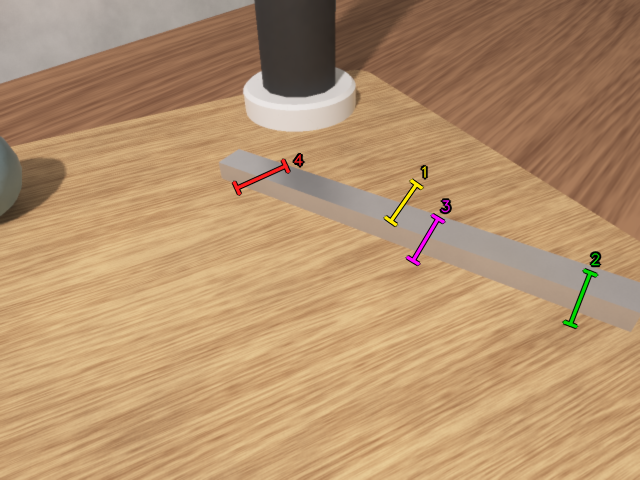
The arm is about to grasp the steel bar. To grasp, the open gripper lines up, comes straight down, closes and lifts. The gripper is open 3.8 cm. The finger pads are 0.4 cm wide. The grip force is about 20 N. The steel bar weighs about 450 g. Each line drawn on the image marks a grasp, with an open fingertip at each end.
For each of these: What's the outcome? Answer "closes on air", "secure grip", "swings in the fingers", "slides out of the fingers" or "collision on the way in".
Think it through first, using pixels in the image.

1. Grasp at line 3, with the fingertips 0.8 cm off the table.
Open fingertips: (413, 260) and (438, 218)
Way in: clear.
The fingers overlap it by 0.4 cm from their tips.
Width at the pads: 2.0 cm
Once gripped, the pads press on it about 5° from head-on.
Weight: about 450 g
Center of mass: (393, 221), 2.1 cm horizontally from the middle of where it's gripped
The pads can hold that.
Answer: secure grip
